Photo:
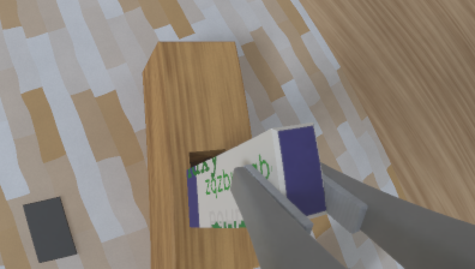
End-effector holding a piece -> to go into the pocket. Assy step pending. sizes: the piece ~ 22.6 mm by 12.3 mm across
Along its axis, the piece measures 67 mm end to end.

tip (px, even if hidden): [202, 196]
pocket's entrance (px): [210, 182]
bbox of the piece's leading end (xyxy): [188, 169, 217, 224]
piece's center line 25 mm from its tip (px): [228, 191]
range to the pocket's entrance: 15.5 cm
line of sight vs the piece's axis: 20 degrees
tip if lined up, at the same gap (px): [212, 181]
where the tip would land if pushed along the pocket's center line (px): [200, 197]

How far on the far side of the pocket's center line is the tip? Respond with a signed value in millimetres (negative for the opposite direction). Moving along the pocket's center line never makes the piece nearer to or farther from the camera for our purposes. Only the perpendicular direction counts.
-5.3

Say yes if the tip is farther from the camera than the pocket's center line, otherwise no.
no

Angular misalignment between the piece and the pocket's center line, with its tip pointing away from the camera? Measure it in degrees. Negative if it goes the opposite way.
0
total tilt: 0 degrees
